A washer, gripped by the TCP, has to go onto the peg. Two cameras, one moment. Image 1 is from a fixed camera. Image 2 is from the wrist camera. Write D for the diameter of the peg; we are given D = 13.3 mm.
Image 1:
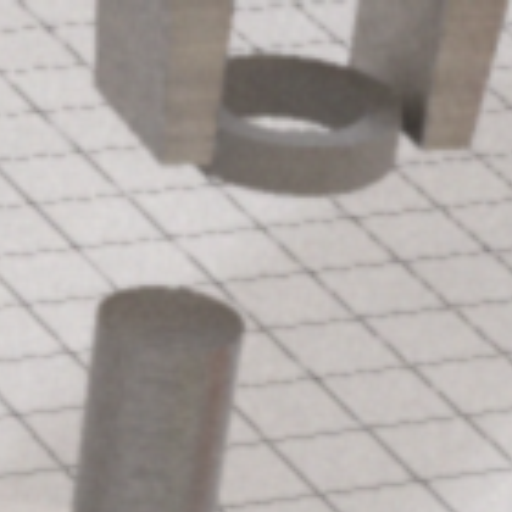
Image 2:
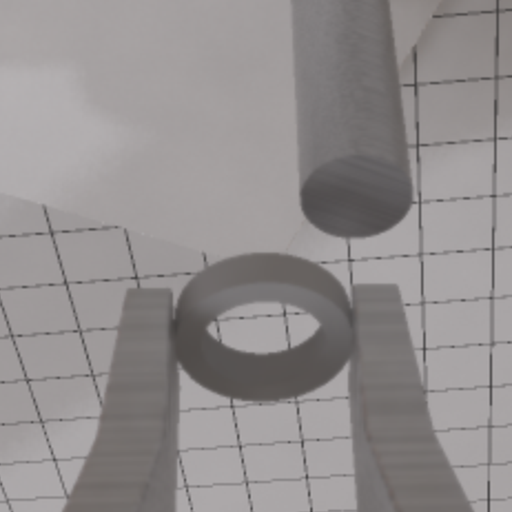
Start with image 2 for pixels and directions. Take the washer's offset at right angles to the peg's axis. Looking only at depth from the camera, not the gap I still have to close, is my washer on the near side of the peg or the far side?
It's on the far side.

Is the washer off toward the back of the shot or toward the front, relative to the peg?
Toward the back

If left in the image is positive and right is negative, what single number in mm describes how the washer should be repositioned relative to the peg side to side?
-11.4 mm

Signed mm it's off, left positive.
11.4 mm

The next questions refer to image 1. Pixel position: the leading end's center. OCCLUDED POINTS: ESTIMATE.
[284, 150]

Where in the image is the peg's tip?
[170, 318]

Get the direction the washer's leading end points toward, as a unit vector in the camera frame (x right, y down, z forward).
[-0.07, 0.80, 0.59]

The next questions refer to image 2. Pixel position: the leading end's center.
[263, 312]

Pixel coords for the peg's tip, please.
[356, 197]

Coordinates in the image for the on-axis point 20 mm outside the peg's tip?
[367, 324]

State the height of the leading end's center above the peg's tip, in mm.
13.1 mm

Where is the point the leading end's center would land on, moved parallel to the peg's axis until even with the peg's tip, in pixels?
[261, 232]

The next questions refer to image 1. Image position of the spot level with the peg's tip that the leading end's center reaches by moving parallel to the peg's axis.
[263, 284]
